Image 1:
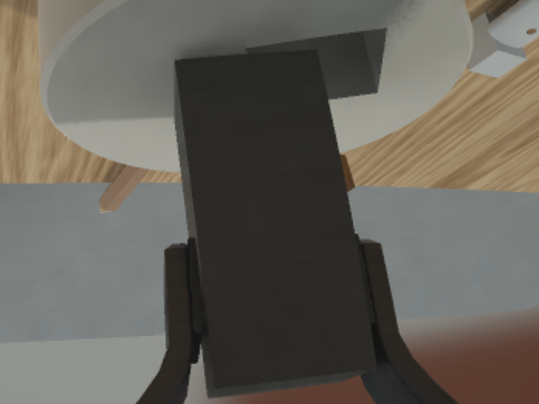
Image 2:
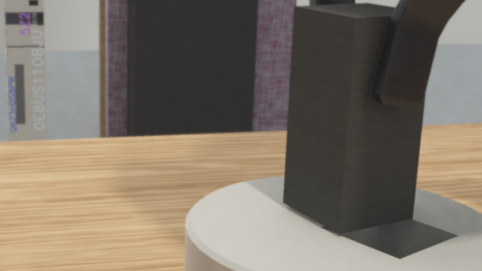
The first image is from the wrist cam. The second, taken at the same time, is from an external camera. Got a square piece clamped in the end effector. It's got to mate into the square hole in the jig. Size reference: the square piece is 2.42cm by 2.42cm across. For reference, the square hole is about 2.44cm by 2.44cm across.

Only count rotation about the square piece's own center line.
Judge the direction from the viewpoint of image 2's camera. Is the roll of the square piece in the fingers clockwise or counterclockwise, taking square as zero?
Counterclockwise
